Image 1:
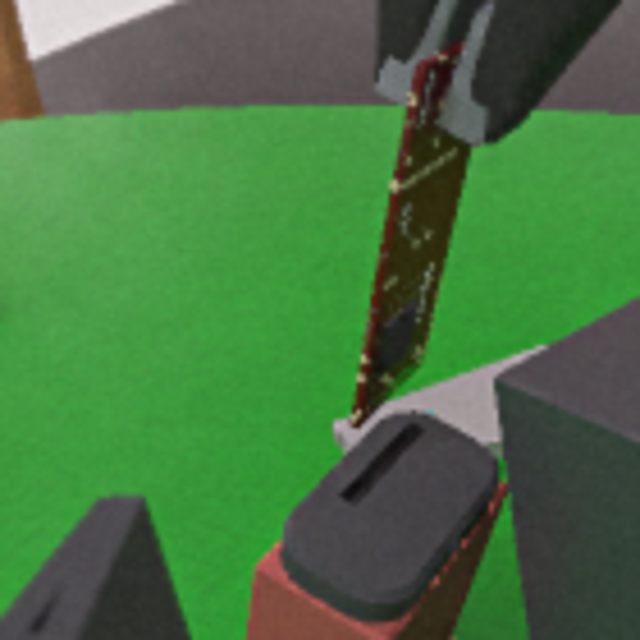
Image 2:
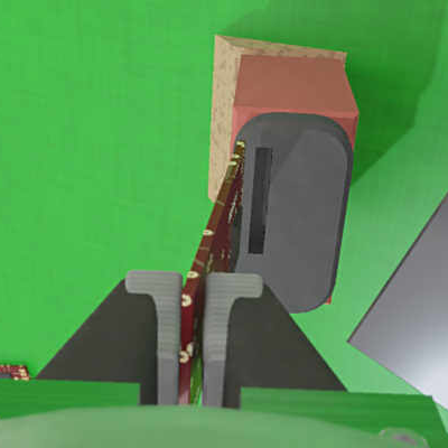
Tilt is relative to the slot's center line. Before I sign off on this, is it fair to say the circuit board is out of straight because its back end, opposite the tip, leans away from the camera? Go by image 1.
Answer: Yes
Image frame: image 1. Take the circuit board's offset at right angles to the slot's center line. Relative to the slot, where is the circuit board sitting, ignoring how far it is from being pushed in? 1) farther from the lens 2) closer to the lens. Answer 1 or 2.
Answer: 1
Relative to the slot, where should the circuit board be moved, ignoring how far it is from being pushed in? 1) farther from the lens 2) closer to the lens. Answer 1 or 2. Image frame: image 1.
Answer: 2
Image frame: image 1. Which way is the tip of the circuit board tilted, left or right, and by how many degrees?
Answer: Right, 3 degrees
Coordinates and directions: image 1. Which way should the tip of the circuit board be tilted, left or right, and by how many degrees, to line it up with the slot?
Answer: Left, 3 degrees
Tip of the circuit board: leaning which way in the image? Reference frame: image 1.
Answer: Right
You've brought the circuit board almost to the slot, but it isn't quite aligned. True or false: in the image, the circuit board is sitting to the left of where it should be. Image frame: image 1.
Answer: True
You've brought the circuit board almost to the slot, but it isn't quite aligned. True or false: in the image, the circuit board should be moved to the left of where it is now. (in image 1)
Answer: False
